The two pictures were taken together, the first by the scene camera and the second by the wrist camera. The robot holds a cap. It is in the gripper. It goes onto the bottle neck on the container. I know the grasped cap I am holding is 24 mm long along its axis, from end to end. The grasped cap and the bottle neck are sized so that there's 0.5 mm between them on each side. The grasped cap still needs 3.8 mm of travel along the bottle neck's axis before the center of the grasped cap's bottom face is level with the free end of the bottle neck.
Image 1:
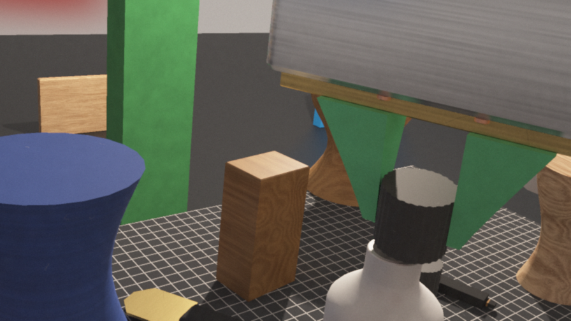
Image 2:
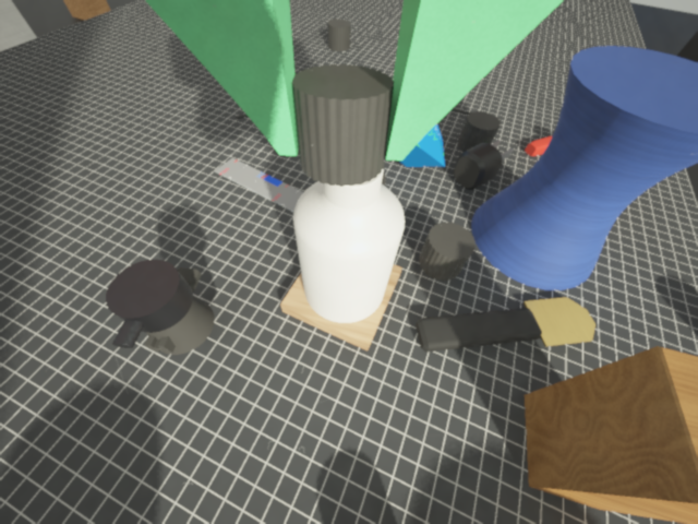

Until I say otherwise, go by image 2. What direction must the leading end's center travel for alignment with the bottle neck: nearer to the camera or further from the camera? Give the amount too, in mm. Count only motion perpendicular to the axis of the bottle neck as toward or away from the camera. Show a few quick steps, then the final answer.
Image 2: leading end at (342, 162), bottle neck at (352, 165)
Image 1: leading end at (409, 241), bottle neck at (395, 250)
Let g be the gap along the axis, d the offset away from image 2's camera, and s the offset to the right in image 2
s ≈ -3.7 mm
In image 2 it looks 0.9 mm out along the axis: 0.79 g + 0.62 d + 0.01 s = 0.9
In image 1 it looks 4.3 mm out along the axis: 0.89 g - 0.44 d + 0.13 s = 4.3
Solving: g = 3.8 mm, d = -3.3 mm
Answer: further, 3.3 mm
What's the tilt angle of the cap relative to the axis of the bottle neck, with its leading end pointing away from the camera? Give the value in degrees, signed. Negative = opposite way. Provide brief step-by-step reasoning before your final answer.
If it were straight, the cap would be seen about 53° from end-on
It's seen about 60° from end-on
Its top leans 60 - 53 = 7° further from the camera, so its leading end points nearer to the camera
Answer: -7
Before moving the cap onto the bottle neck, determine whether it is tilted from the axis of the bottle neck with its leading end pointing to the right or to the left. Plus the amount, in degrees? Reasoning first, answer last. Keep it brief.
Leading end at (342, 162)
20 mm back along its center line: (342, 97)
If it were straight, that would be at (344, 102)
The difference has a component of 2.0 px to the left
At about 3.56 px/mm, that's 2.0 / 3.56 = 0.6 mm
Its top leans asin(0.6 / 20) = 2° that way, so its leading end points to the right
Answer: right, 2 degrees
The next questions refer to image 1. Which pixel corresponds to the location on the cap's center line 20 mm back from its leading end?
(418, 196)
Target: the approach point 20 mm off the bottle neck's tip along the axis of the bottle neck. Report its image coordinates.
(405, 202)
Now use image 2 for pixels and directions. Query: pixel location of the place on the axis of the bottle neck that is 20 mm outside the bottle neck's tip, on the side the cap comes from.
(356, 109)
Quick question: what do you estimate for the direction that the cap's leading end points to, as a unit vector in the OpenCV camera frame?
[-0.02, 0.67, 0.75]
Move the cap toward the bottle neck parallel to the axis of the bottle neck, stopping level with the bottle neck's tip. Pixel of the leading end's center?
(342, 171)
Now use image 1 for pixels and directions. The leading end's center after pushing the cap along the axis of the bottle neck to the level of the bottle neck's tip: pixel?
(407, 250)
